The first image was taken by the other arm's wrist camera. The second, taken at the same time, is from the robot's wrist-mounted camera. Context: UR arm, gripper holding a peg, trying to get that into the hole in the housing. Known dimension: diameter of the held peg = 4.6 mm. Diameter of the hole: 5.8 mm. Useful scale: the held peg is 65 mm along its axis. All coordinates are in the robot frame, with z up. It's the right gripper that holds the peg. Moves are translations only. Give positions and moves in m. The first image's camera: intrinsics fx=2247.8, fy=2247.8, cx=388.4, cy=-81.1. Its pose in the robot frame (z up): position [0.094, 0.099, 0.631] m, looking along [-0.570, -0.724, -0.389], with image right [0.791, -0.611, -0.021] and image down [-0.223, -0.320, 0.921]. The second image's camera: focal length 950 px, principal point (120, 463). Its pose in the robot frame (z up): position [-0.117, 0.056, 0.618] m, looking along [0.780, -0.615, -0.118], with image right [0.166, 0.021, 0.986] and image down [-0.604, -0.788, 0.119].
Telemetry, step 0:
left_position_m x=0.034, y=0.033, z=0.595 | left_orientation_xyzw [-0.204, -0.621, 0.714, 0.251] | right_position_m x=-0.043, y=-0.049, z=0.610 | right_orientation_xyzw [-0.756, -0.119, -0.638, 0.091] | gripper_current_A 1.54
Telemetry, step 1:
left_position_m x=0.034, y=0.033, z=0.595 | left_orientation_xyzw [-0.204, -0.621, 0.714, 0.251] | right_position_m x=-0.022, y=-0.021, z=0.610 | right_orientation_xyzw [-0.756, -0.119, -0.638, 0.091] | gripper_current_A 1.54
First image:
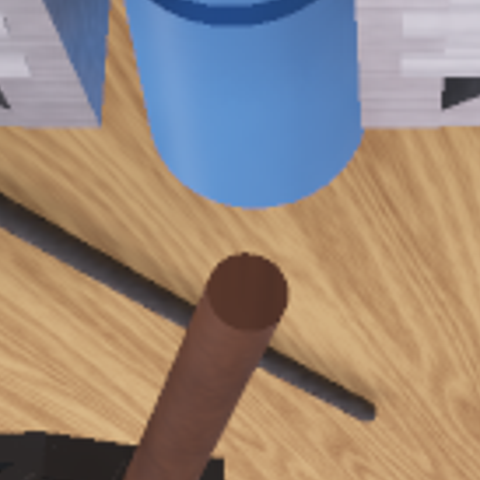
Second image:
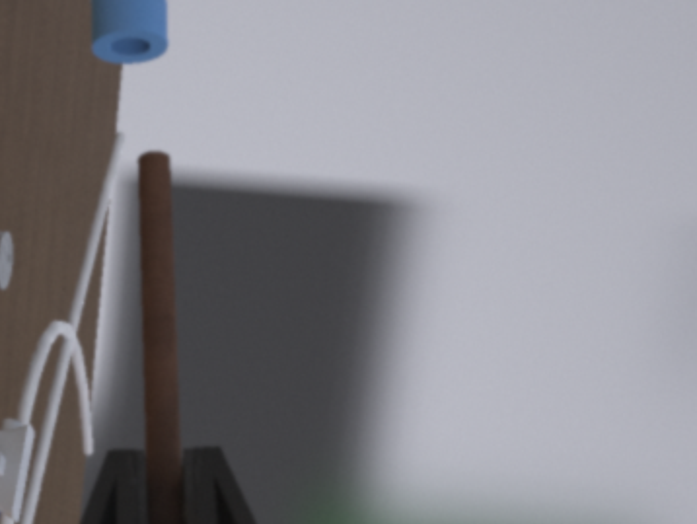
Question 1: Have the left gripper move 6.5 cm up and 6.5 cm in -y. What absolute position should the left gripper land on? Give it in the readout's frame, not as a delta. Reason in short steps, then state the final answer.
Now at x=0.034, y=0.033, z=0.595
Move by x=0.000, y=-0.065, z=0.065
x: 0.034 + 0.000 = 0.034
y: 0.033 - 0.065 = -0.032
z: 0.595 + 0.065 = 0.660
Answer: x=0.034, y=-0.032, z=0.660

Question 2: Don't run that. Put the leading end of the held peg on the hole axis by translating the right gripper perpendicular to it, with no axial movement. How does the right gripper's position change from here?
x=0.001, y=-0.001, z=-0.003
